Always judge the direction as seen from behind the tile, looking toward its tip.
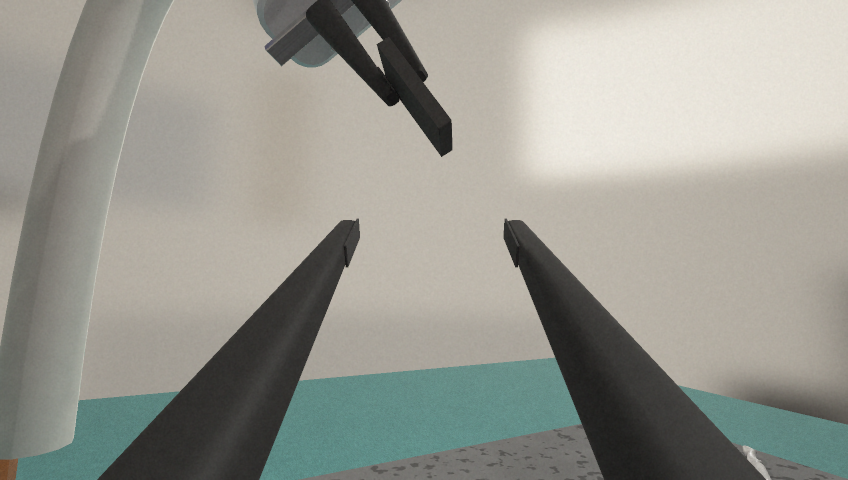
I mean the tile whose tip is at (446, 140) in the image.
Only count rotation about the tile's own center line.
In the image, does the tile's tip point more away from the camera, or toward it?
Toward

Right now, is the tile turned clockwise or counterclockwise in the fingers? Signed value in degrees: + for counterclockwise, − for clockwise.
13
